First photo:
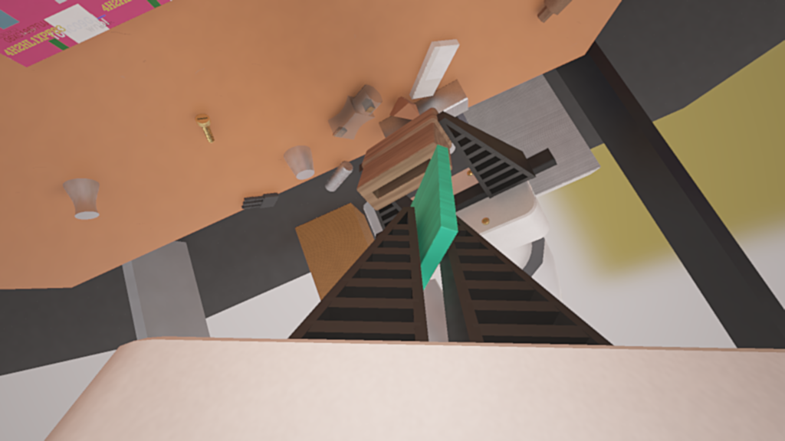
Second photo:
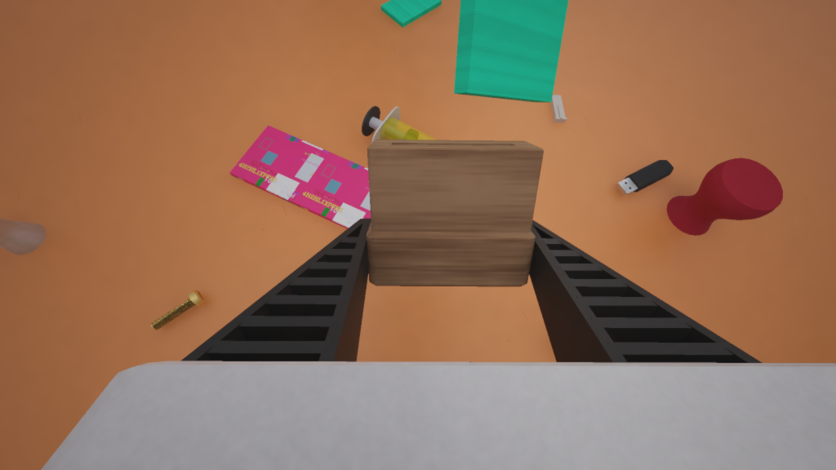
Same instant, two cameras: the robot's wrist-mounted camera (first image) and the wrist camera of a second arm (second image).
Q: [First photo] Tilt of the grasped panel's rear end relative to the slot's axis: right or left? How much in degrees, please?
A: Left, 1°
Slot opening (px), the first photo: (402, 179)
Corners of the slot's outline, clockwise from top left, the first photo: (371, 192), (429, 158), (435, 166), (377, 199)
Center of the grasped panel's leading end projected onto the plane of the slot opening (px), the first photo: (427, 167)
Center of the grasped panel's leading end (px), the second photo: (507, 98)
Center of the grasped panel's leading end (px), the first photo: (427, 181)
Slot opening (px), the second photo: (452, 143)
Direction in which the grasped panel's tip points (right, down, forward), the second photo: [-0.04, 0.94, 0.34]
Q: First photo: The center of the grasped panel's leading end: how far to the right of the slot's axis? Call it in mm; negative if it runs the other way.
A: 11
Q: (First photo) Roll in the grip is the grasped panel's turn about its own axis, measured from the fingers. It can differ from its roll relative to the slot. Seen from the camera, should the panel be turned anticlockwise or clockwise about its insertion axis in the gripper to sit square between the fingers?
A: Anticlockwise
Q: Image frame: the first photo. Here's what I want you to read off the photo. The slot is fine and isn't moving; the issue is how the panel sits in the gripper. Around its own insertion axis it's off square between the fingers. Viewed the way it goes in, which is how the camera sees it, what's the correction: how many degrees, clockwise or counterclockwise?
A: 17 degrees counterclockwise
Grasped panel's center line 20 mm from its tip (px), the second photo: (518, 9)
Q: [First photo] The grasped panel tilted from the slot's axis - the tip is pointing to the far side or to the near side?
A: Far side
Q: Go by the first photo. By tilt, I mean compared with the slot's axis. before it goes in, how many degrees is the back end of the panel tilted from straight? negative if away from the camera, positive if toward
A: +4°
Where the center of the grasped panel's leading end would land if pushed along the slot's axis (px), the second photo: (502, 144)
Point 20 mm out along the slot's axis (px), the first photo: (399, 204)
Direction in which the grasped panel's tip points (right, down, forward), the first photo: [0.10, -0.58, 0.81]
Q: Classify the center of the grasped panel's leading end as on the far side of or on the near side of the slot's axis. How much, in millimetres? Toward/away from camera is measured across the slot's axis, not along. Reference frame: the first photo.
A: Near side, 8 mm
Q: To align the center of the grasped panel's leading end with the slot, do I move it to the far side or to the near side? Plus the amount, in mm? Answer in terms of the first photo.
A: Far side, 8 mm
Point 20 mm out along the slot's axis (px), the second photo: (457, 63)
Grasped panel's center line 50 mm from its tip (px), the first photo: (425, 258)
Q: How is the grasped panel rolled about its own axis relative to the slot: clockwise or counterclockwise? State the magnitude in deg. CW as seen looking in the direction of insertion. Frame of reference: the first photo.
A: Counterclockwise, 36°
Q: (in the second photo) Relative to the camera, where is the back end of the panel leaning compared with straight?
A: Away from the camera
